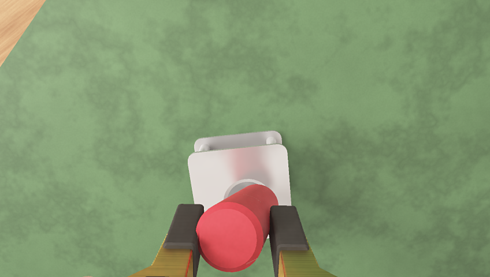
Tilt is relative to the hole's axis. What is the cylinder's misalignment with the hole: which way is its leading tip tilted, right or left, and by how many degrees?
Right, 9.0 degrees
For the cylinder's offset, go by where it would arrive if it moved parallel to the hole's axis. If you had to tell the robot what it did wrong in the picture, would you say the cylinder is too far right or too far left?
I'd say it's too far right.
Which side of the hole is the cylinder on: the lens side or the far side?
the lens side
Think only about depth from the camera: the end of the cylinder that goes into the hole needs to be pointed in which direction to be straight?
Toward the camera
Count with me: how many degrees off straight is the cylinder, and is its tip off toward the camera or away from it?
19.8 degrees, away from the camera.
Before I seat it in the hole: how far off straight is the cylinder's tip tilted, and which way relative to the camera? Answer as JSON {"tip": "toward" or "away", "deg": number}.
{"tip": "away", "deg": 19.8}
